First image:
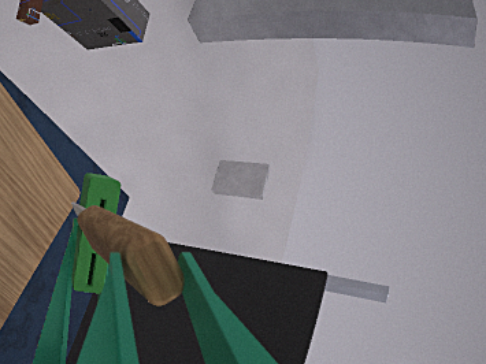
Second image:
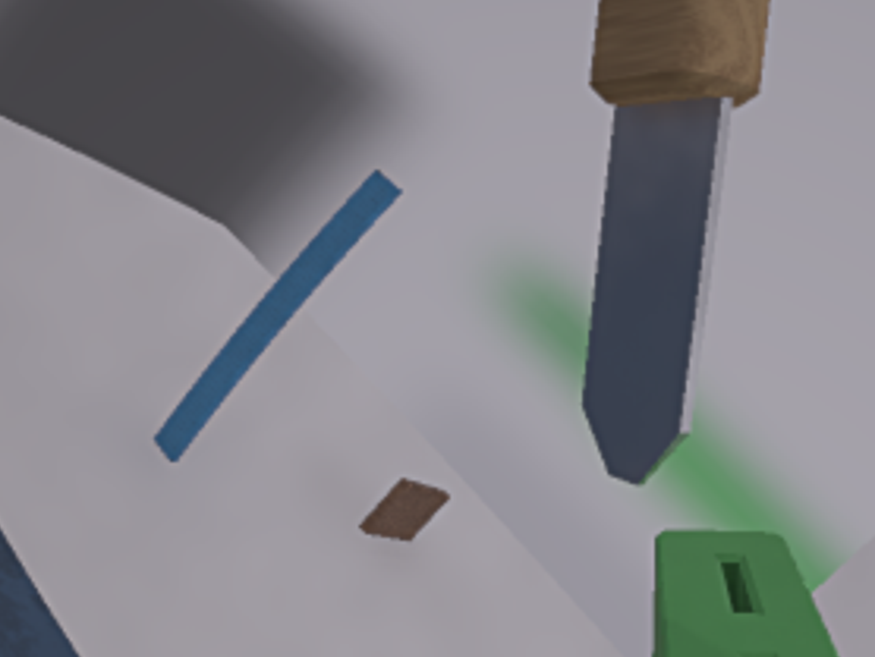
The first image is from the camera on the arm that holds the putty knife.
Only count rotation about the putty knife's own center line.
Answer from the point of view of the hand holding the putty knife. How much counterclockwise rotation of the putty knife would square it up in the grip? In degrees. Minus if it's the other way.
-29

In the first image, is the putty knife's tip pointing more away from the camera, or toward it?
away
